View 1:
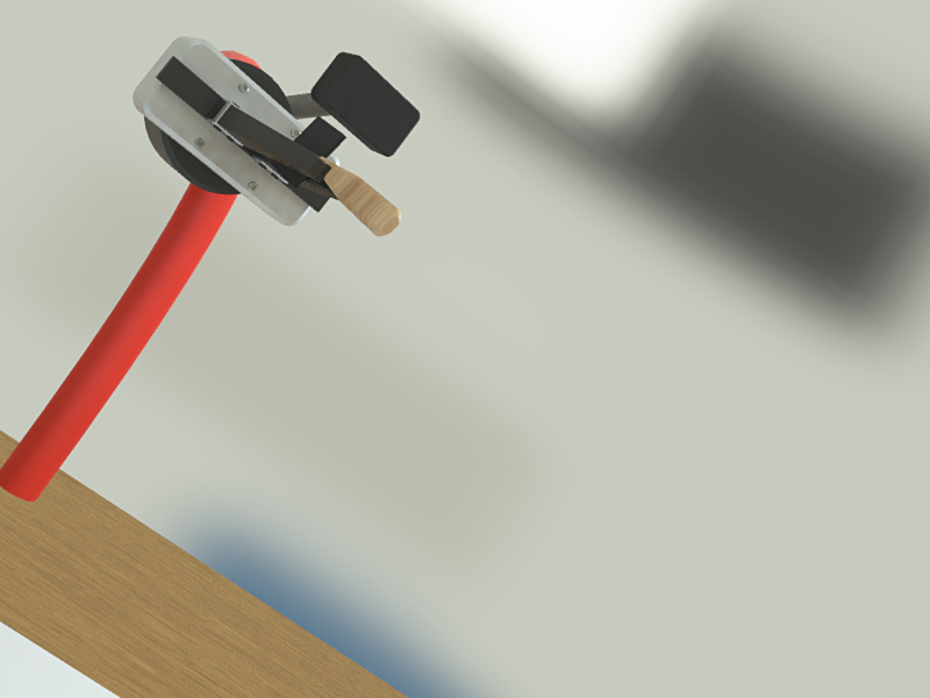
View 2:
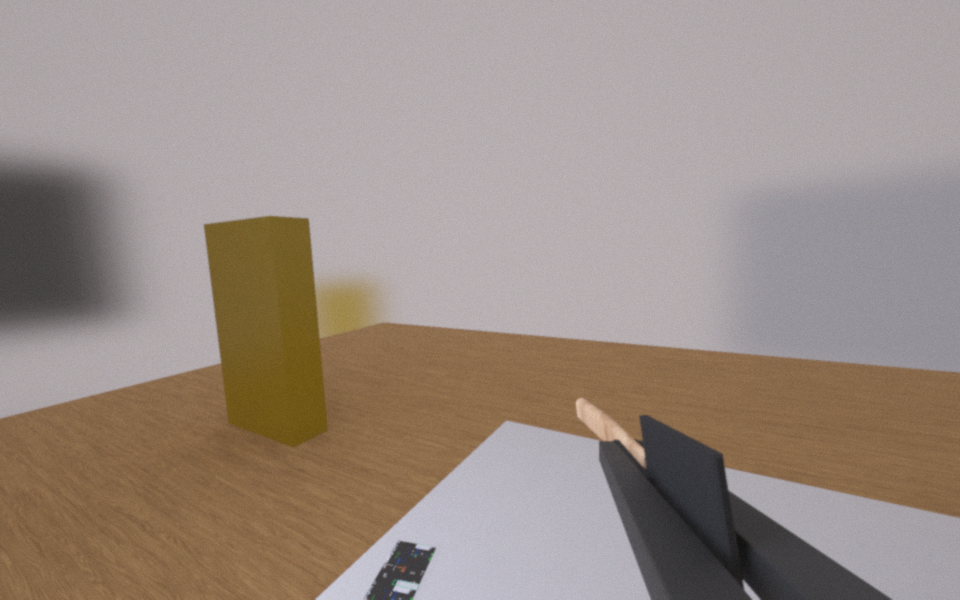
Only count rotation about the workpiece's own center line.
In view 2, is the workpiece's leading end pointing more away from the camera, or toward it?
away
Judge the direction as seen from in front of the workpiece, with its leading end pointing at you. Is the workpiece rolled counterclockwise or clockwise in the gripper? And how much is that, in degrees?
clockwise, 4.5°
